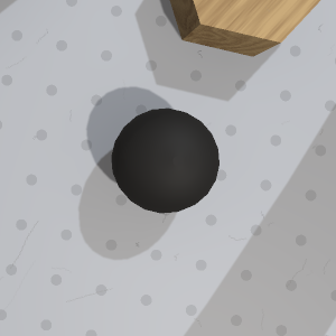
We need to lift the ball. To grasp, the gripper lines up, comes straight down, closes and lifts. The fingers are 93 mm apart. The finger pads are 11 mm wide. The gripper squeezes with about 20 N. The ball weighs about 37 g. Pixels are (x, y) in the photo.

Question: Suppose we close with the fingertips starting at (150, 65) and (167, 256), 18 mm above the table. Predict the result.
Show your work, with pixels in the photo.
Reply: Way in: clear.
The fingers overlap it by 31 mm from their tips.
Width at the pads: 48 mm
Once gripped, the pads press on it head-on.
Weight: about 37 g
Center of mass: (163, 160), 1 mm horizontally from the middle of where it's gripped
The pads can hold that.
Answer: It's held firmly, and lifts cleanly.
